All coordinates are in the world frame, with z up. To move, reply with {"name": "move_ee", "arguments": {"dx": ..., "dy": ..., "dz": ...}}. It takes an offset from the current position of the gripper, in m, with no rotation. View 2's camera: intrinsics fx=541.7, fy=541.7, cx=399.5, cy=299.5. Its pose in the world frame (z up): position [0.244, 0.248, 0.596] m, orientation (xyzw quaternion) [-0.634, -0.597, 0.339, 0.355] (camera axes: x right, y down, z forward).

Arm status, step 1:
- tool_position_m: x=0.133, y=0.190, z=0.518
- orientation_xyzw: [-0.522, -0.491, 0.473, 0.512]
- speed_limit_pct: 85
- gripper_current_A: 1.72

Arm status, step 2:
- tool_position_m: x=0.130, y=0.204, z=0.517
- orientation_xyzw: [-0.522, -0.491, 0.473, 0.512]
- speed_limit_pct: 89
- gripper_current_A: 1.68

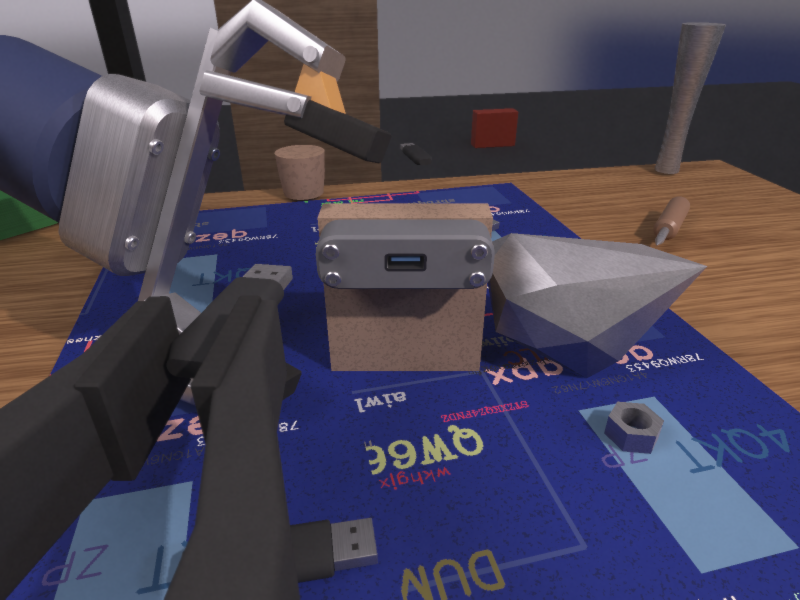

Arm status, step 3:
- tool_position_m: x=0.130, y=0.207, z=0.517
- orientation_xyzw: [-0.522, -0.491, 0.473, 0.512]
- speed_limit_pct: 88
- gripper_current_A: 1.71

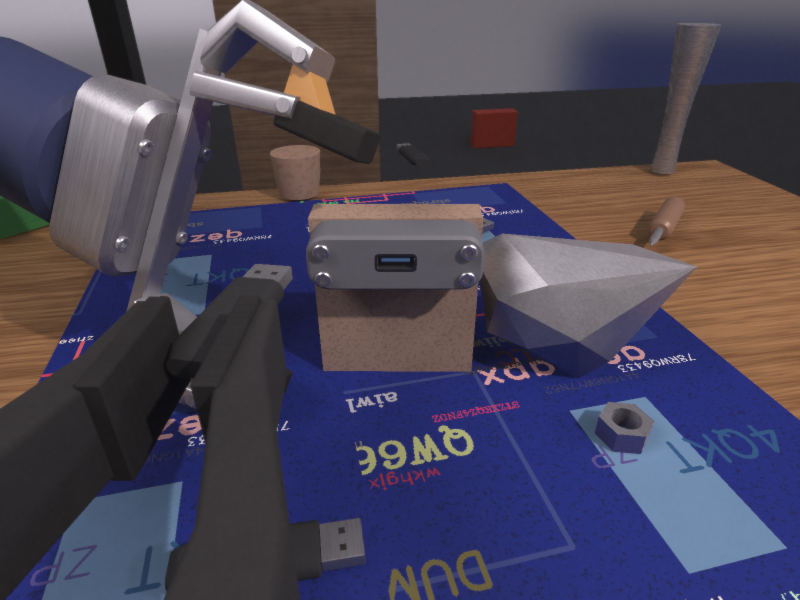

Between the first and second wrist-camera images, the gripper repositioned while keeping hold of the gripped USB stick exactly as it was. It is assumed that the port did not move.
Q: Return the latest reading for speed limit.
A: 88%

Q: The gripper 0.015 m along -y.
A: {"name": "move_ee", "arguments": {"dx": 0.000, "dy": -0.015, "dz": 0.000}}
